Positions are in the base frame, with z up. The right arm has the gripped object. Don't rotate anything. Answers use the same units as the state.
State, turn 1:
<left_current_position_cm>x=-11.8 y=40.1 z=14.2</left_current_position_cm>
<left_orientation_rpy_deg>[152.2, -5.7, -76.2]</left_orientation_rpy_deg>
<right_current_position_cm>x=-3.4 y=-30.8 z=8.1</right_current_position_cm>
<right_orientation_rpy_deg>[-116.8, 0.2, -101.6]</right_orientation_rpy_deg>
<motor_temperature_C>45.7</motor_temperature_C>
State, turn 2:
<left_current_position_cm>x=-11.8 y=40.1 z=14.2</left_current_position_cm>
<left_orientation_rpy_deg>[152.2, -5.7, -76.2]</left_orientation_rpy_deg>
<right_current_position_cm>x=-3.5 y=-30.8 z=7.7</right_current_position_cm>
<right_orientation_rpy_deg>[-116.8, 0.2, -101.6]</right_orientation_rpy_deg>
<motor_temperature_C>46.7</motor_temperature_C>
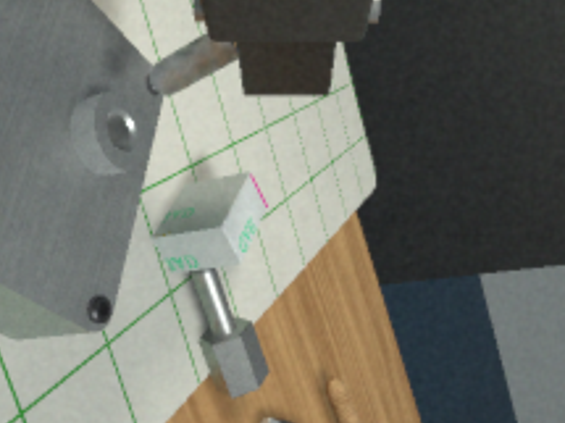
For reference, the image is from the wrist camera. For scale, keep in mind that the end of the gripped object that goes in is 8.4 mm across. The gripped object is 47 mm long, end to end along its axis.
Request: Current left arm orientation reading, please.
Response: [152.2, -5.7, -76.2]
